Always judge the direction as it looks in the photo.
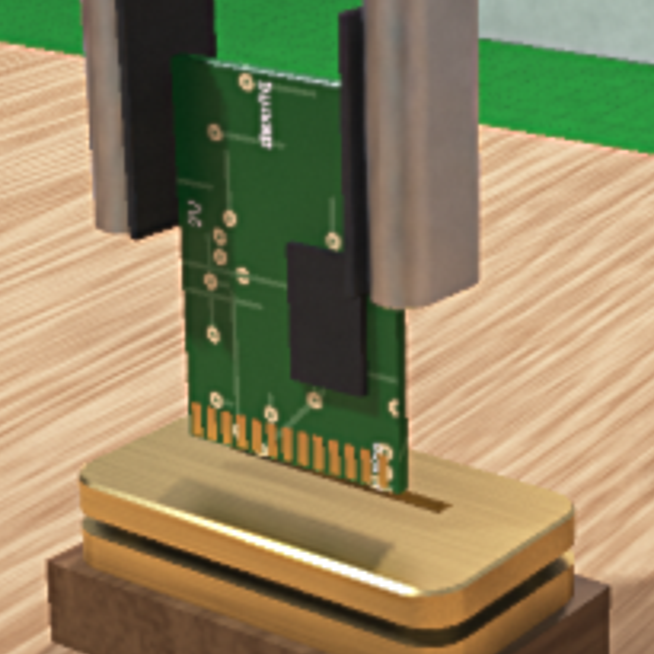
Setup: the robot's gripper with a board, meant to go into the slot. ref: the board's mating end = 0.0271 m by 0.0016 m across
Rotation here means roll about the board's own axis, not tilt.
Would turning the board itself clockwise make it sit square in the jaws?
yes
